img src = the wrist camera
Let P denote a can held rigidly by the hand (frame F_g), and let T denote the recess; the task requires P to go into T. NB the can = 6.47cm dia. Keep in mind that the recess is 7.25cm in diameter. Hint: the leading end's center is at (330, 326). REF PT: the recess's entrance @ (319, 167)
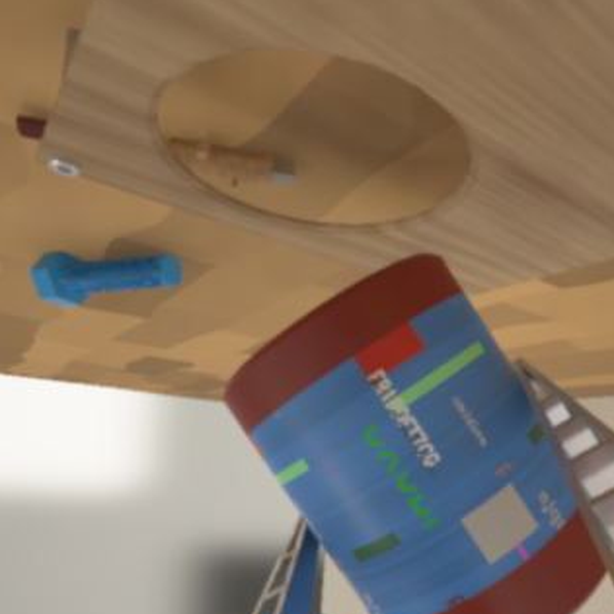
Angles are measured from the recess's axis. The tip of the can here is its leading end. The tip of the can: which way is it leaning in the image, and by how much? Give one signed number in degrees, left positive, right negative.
38°

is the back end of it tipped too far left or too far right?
right

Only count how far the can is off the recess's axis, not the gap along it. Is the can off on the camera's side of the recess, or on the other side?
the other side

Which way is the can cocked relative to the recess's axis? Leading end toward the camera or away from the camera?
toward
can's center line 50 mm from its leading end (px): (438, 488)
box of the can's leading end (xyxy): [225, 253, 430, 392]
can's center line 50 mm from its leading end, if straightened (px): (317, 525)
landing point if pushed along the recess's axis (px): (339, 188)
